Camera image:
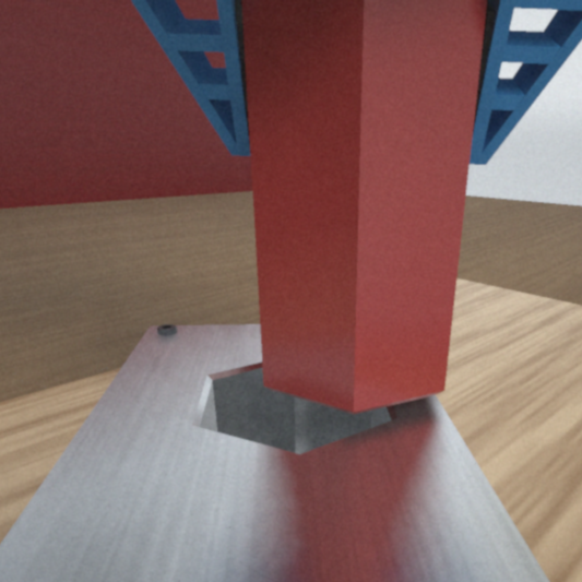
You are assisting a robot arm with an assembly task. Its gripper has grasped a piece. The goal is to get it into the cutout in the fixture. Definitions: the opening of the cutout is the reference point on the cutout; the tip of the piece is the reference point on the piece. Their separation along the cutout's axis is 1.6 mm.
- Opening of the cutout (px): [295, 394]
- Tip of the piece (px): [354, 373]
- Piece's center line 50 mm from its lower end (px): [361, 104]
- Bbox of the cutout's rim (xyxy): [200, 358, 389, 446]
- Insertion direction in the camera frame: [-0.03, 0.89, 0.45]
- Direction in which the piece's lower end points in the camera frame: [-0.02, 0.91, 0.42]
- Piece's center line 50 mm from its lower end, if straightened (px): [364, 104]
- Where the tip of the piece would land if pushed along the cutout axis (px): [354, 380]

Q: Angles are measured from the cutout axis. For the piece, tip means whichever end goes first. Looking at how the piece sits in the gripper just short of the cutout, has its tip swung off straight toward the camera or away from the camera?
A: Its tip has swung 2° toward the camera.

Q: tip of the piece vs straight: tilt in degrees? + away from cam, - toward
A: -2°

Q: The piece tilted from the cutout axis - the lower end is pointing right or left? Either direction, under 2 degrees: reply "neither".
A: neither

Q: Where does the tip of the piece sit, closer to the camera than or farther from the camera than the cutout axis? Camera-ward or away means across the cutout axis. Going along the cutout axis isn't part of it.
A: Farther

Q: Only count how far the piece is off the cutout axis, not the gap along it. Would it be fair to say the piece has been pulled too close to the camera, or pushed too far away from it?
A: pushed

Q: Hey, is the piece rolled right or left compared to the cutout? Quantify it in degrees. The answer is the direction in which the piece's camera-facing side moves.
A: Left, 8 degrees

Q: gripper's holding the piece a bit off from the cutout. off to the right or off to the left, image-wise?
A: to the right

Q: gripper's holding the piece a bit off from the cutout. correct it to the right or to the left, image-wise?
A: to the left
